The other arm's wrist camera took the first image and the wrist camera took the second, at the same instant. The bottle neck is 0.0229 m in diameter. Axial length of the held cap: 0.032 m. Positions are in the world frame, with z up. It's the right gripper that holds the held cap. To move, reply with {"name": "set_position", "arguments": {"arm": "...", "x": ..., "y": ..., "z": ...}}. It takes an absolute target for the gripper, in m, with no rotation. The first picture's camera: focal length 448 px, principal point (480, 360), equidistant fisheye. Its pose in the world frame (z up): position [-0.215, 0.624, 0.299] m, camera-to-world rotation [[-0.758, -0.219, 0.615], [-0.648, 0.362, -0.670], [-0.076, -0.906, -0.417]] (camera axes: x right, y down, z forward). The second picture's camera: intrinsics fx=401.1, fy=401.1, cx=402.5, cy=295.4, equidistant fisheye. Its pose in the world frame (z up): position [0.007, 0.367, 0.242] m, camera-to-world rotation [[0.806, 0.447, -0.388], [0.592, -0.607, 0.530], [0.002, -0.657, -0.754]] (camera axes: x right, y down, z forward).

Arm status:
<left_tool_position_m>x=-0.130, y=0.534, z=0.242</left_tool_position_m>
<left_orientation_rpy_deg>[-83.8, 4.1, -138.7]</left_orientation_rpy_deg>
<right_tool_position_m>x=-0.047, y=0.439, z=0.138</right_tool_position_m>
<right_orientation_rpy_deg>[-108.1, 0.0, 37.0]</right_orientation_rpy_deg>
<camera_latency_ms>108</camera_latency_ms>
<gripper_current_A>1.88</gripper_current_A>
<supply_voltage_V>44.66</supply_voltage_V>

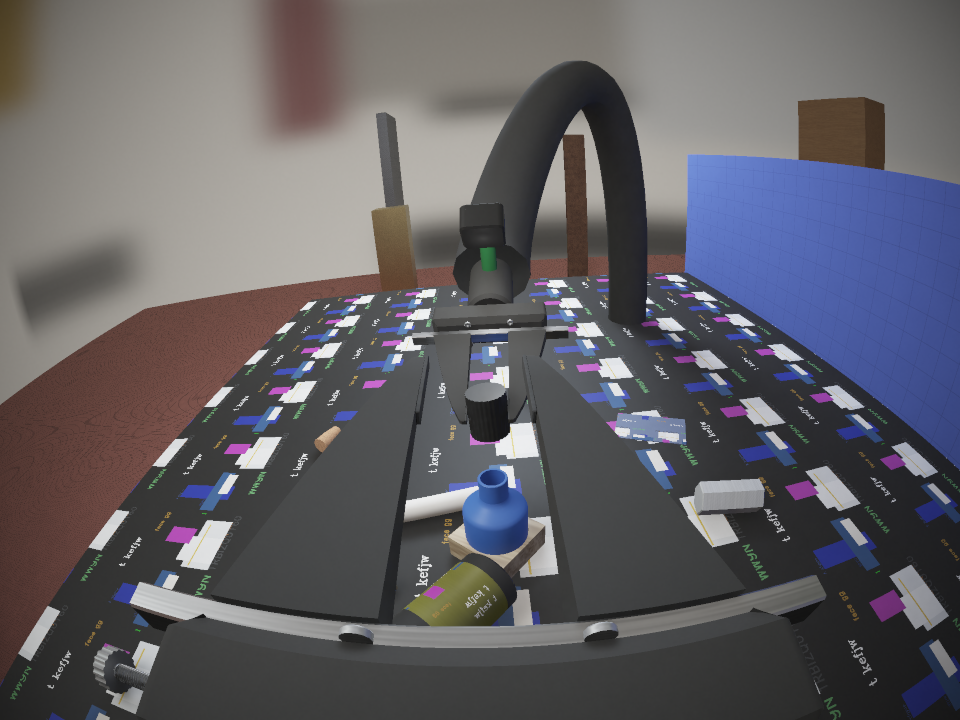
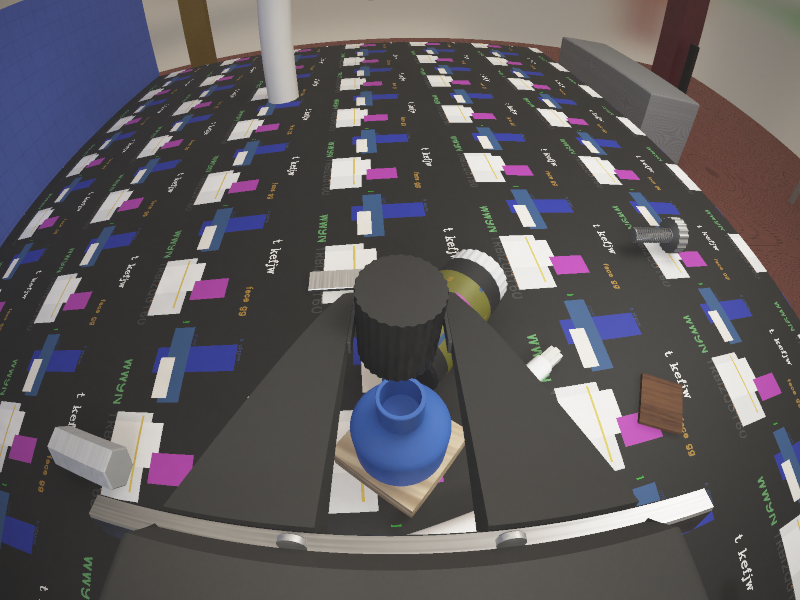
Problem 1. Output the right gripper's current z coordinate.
0.138 m

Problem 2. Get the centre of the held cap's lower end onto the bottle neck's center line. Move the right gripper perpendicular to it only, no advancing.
{"name": "set_position", "arguments": {"arm": "right", "x": -0.047, "y": 0.441, "z": 0.138}}
